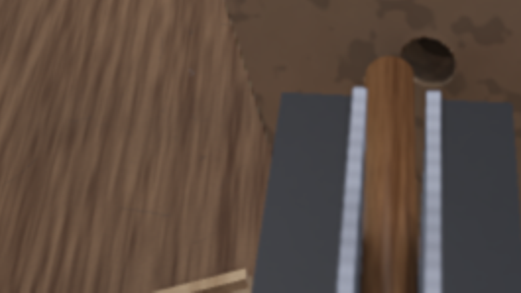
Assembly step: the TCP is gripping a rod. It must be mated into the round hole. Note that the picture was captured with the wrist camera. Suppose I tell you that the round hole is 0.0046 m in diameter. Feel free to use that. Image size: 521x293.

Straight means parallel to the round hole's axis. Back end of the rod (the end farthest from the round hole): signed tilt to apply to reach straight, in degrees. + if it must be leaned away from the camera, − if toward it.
6°
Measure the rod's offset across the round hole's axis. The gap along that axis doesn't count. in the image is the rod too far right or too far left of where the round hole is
too far left
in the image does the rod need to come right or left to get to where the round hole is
right
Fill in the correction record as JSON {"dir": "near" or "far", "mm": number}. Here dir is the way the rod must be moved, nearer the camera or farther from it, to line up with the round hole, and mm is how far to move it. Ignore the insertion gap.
{"dir": "near", "mm": 0.9}
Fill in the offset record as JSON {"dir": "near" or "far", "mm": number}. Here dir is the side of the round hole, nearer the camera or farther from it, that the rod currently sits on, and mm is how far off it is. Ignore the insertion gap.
{"dir": "far", "mm": 0.9}
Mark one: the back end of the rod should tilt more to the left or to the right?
left
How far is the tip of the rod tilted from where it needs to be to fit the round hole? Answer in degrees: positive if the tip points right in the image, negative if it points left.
-13°
